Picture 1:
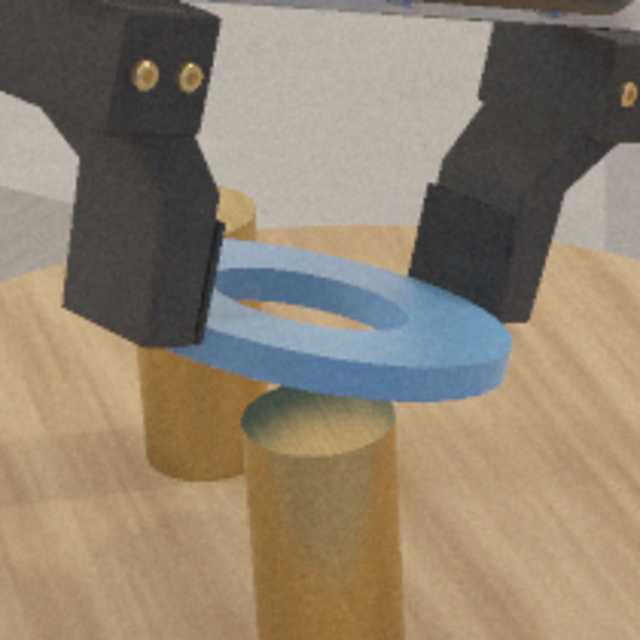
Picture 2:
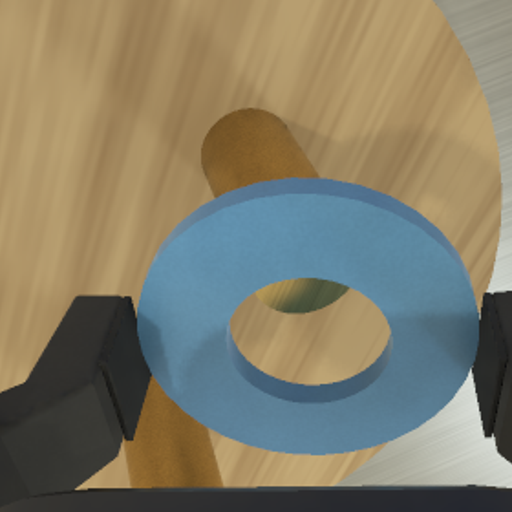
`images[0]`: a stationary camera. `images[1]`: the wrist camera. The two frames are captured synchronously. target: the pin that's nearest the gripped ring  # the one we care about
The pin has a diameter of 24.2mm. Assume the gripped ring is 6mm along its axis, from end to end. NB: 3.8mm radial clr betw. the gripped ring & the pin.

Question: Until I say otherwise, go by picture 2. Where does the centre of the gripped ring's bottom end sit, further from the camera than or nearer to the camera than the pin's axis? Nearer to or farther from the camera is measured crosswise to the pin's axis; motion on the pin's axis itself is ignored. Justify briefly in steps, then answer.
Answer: Picture 2: leading end at [310, 327], pin at [307, 266]
Picture 1: leading end at [303, 332], pin at [318, 416]
Let g be the gap along the axis, d the offset away from picture 2's camera, and s the offset to the right in picture 2
s ≈ -5.1 mm
In picture 2 it looks 10.7 mm out along the axis: 0.62 g + 0.78 d + 0.02 s = 10.7
In picture 1 it looks -1.6 mm across the axis (right is positive): -0.87 d - 0.48 s = -1.6
Solving: g = 11.6 mm, d = 4.7 mm
So: Further
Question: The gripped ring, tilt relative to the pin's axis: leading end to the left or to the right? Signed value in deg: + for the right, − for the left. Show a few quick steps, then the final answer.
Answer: Leading end at [310, 327]
10 mm back along its center line: [308, 361]
If it were straight, that would be at [326, 359]
The difference has a component of 16.3 px to the left
At about 5.33 px/mm, that's 16.3 / 5.33 = 3.1 mm
Its tail end leans asin(3.1 / 10) = 18° that way, so its leading end points to the right
So: 18
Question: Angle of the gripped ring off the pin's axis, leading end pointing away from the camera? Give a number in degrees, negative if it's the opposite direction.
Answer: 7
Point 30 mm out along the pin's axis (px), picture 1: [308, 244]
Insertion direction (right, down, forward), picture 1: [0.02, 0.89, 0.46]
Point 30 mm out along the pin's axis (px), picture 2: [358, 361]
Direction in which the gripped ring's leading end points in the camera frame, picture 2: [0.00, -0.69, 0.73]
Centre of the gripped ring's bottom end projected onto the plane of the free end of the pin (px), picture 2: [293, 293]
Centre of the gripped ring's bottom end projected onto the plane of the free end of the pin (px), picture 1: [307, 396]
